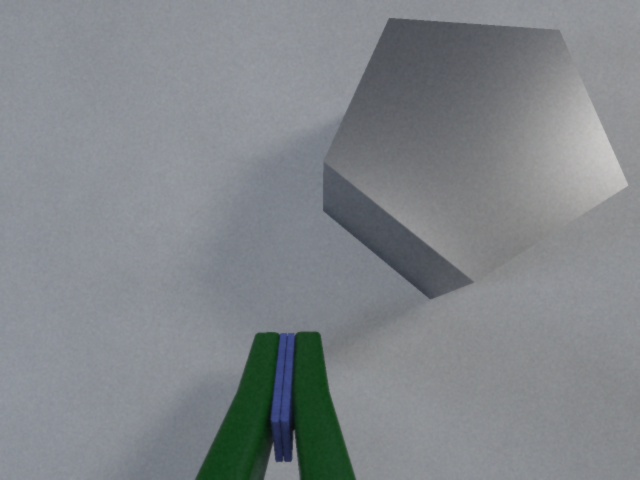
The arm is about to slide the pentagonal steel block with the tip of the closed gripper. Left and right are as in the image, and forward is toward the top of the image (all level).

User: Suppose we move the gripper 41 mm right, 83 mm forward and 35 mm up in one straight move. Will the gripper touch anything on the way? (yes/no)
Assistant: yes

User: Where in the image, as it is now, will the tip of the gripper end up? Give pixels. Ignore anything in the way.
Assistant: [437, 34]

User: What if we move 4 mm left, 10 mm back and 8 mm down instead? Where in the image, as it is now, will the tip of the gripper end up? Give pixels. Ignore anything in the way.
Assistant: [277, 383]

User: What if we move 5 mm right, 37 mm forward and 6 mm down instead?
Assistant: [305, 238]

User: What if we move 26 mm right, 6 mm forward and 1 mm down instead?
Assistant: [375, 332]
